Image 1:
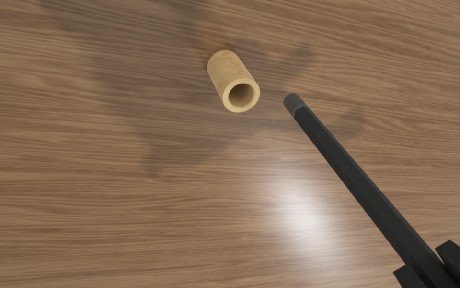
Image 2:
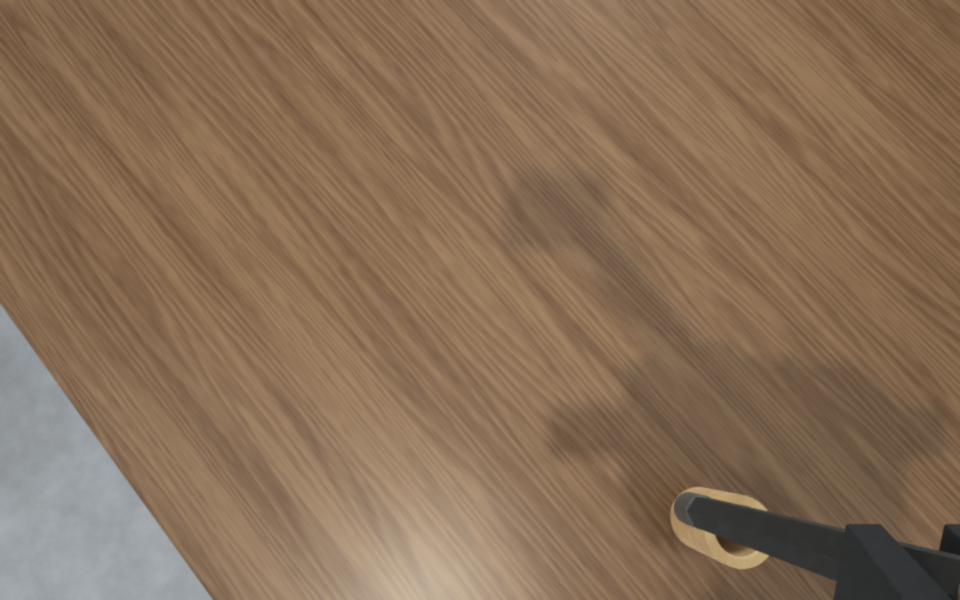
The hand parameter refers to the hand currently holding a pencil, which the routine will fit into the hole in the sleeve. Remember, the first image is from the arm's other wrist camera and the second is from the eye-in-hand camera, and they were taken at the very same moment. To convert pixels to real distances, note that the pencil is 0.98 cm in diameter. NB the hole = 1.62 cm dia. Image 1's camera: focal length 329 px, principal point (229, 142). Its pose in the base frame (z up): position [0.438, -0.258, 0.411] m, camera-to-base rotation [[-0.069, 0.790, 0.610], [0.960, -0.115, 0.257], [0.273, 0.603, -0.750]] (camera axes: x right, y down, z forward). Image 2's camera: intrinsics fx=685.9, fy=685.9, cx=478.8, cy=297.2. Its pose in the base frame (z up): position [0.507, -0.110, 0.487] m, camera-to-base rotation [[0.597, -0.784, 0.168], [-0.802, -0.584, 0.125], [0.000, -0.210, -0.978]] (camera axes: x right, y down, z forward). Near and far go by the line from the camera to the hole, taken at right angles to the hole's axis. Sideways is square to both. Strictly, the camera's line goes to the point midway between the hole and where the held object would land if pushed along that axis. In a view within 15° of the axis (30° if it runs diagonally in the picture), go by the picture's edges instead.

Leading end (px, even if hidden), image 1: (290, 99)
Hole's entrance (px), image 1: (241, 95)
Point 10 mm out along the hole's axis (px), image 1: (246, 104)
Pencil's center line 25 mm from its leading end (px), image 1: (310, 124)
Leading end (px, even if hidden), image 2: (688, 508)
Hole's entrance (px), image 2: (739, 531)
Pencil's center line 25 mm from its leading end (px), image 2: (715, 516)
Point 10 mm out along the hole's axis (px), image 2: (751, 535)
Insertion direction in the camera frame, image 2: [0.00, 0.21, 0.98]
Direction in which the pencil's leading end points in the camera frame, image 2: [0.00, 0.21, 0.98]
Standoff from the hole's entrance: 18 mm
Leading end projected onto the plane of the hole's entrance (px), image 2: (672, 503)
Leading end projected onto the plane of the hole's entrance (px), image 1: (278, 84)

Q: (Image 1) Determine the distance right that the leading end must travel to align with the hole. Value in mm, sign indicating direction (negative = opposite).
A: -22

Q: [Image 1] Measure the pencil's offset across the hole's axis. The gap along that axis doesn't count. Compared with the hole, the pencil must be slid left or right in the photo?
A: Left

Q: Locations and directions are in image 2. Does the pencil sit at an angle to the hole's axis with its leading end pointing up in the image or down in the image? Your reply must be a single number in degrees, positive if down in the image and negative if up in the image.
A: 0.0
